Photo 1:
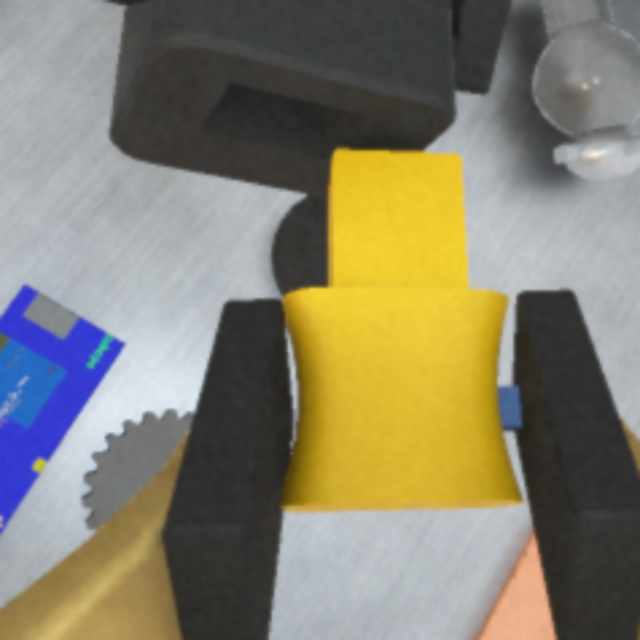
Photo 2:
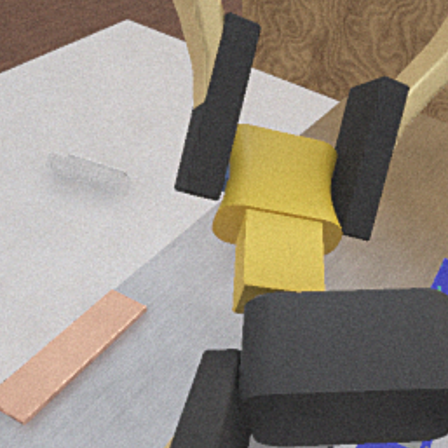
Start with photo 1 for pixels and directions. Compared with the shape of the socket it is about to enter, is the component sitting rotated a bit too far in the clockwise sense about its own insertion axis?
No
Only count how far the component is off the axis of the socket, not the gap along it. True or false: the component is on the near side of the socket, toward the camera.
False
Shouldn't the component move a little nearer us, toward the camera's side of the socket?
Yes
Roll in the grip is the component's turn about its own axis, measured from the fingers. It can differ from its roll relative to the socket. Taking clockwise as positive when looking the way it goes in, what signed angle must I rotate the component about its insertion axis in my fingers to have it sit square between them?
-7°
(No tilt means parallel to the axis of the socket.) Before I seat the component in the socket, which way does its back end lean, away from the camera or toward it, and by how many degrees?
Away from the camera, by 3 degrees.
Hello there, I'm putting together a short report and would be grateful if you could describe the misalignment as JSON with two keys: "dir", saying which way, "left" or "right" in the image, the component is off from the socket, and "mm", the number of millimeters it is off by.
{"dir": "right", "mm": 14}
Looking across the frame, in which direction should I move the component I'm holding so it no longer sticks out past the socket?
To the left.
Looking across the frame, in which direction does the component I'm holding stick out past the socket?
To the right.
